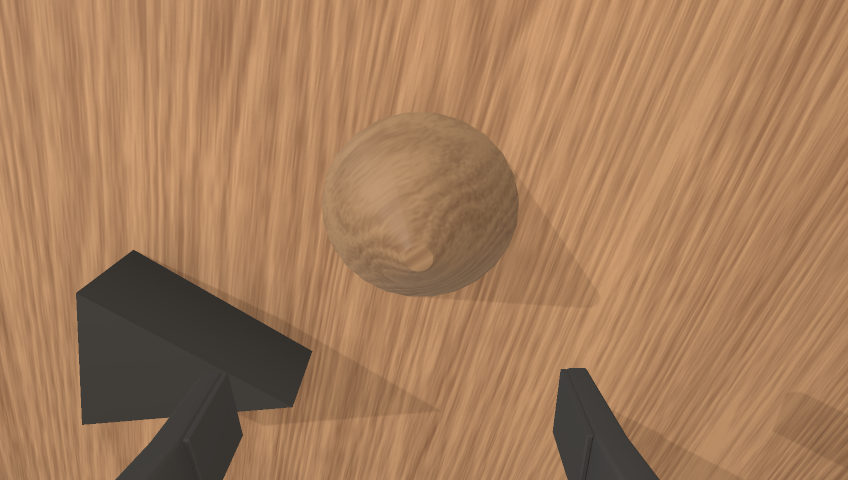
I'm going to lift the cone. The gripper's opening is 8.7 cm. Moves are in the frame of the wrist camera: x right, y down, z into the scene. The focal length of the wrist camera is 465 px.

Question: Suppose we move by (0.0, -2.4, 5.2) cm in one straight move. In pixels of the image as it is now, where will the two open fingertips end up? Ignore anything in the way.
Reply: (291, 295) and (518, 291)

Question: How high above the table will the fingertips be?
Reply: 1.2 cm

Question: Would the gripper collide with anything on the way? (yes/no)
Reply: no
